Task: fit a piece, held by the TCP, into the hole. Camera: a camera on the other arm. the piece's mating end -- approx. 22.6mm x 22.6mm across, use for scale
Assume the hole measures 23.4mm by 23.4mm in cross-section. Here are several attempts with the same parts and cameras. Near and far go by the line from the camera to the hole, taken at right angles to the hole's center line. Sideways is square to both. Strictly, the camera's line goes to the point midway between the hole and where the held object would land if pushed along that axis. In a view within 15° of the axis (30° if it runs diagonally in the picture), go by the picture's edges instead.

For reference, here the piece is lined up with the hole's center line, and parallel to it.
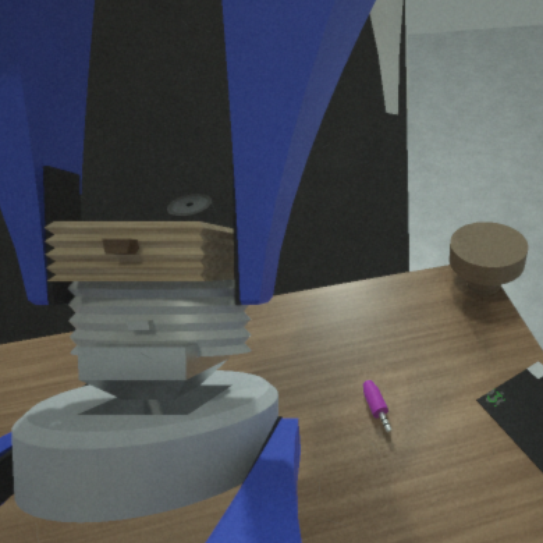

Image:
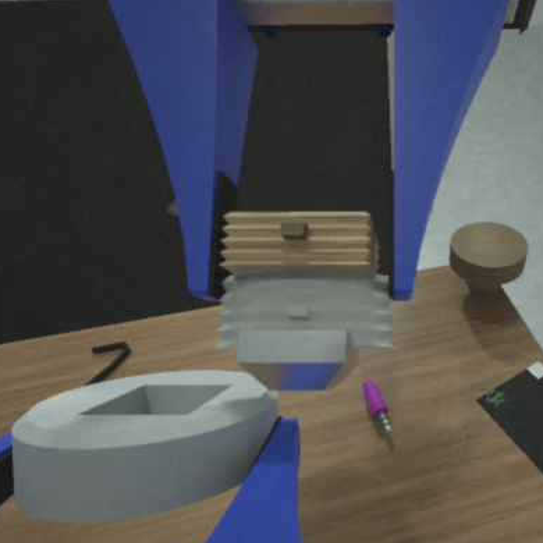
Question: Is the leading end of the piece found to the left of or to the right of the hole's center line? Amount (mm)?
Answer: Right, 30 mm

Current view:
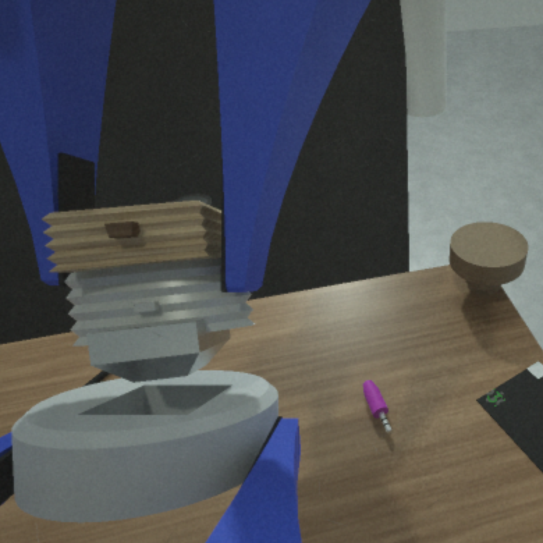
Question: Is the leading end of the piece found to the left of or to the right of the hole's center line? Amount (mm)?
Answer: Right, 2 mm

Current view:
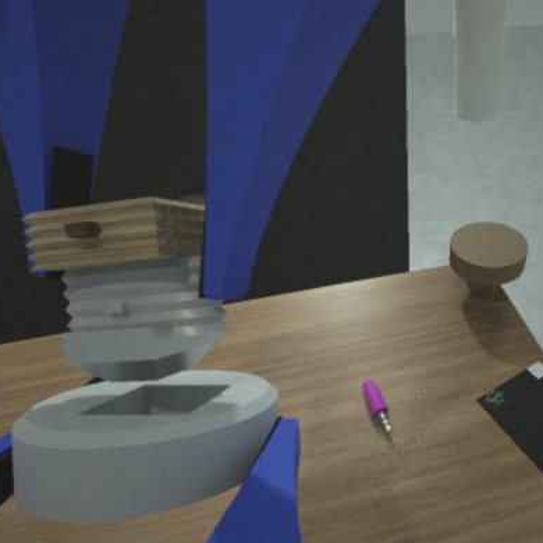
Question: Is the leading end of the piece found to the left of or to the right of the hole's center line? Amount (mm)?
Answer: Left, 2 mm

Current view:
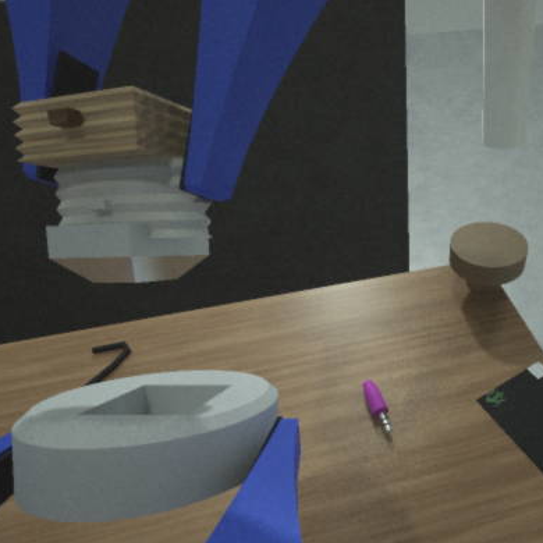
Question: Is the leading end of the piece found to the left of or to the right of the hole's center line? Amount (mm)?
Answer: Left, 5 mm

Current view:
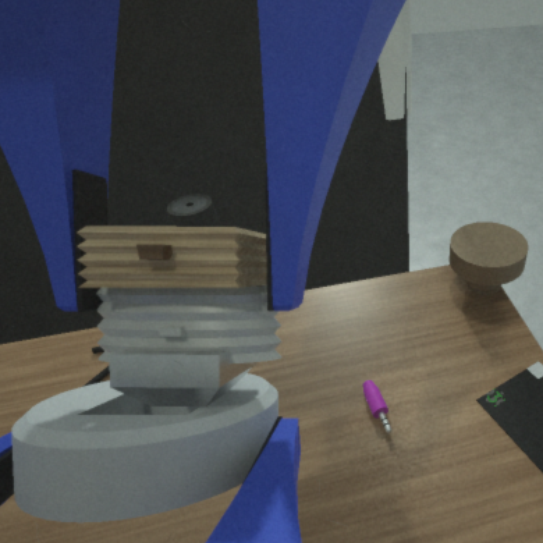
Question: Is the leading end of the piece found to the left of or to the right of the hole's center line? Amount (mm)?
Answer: Right, 6 mm
